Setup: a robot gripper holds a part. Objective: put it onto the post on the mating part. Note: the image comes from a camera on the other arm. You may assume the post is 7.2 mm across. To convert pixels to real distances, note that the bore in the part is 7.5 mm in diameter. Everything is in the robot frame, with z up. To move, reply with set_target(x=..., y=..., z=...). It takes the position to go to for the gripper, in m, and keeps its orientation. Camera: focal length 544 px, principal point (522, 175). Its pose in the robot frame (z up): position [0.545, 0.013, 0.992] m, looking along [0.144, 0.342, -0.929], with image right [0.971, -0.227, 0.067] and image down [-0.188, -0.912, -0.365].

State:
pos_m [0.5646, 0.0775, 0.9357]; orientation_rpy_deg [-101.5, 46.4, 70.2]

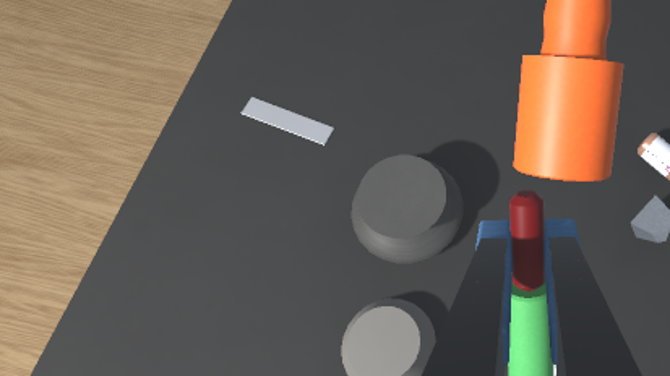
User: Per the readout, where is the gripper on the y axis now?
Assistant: 0.0775 m
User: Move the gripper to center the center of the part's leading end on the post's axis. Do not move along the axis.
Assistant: set_target(x=0.5641, y=0.0943, z=0.9157)
